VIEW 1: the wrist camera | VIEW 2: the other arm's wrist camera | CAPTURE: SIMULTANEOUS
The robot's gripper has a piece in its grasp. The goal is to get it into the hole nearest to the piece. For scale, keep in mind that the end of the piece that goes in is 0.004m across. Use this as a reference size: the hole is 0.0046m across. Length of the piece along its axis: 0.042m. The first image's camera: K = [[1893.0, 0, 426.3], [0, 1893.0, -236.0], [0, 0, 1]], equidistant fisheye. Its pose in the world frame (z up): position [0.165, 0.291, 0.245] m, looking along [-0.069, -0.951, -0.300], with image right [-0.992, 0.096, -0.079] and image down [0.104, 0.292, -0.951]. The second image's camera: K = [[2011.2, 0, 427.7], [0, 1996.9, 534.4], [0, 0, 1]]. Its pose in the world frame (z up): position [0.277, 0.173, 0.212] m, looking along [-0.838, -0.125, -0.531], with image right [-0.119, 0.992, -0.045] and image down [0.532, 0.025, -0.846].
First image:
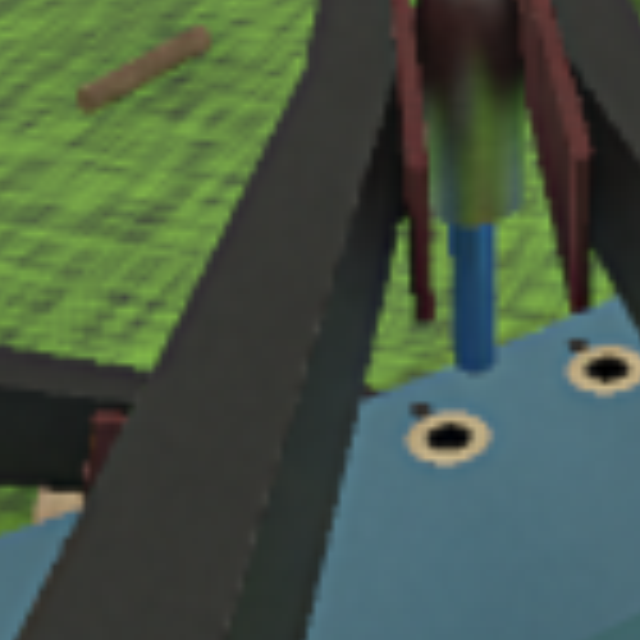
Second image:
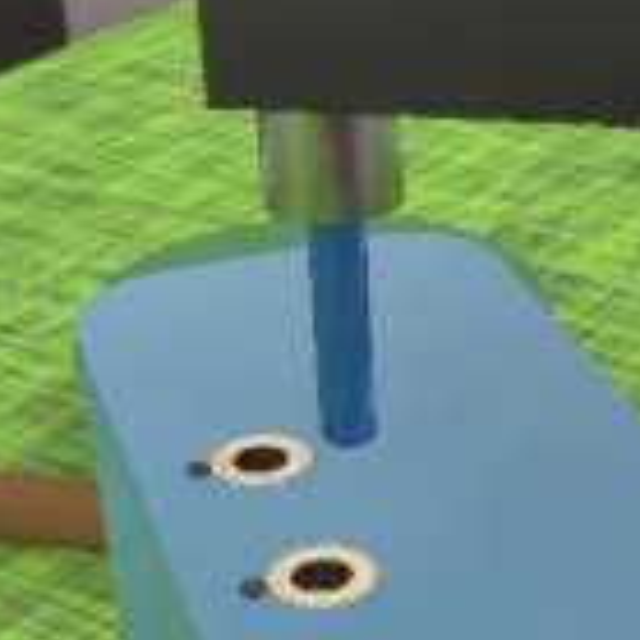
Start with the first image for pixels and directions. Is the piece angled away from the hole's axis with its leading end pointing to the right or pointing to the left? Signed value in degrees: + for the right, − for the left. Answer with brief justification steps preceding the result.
Leading end at x=475, y=365
30 mm back along its center line: x=467, y=75
If it were straight, that would be at x=451, y=76
The difference has a component of 16.1 px to the right
At about 11.9 px/mm, that's 16.1 / 11.9 = 1.4 mm
Its top leans asin(1.4 / 30) = 3° that way, so its leading end points to the left
So: -3

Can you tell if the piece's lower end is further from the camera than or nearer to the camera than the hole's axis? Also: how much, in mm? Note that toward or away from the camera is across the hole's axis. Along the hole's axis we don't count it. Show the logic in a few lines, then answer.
The first image: leading end at x=475, y=365, hole at x=448, y=437
The second image: leading end at x=349, y=439, hole at x=321, y=575
Let g be the gap along the axis, d the offset away from the first image's camera, and s the offset to the right in the first image
s ≈ 3.1 mm
In the first image it looks 6.5 mm out along the axis: 0.79 g + 0.61 d - 0.01 s = 6.5
In the second image it looks 2.8 mm across the axis (right is positive): -0.96 d + 0.27 s = 2.8
Solving: g = 9.8 mm, d = -2.0 mm
So: nearer, 2.0 mm

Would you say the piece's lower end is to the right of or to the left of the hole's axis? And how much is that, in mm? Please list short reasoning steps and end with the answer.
Leading end at x=475, y=365, hole at x=448, y=437
Gap along the axis ≈ 9.8 mm
Pushed straight in, it lands at x=482, y=447
Its miss has a component of 32.6 px to the right
Scale that way ≈ 10.62 px/mm
Offset = 32.6 / 10.62 = 3.1 mm
So: right, 3.1 mm
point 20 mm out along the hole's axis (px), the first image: x=432, y=263
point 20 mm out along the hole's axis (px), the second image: x=300, y=328
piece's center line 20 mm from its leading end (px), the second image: x=332, y=170
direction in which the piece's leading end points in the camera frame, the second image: [0.04, 0.87, 0.49]
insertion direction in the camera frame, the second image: [0.05, 0.85, 0.53]
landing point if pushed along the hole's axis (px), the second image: x=358, y=554
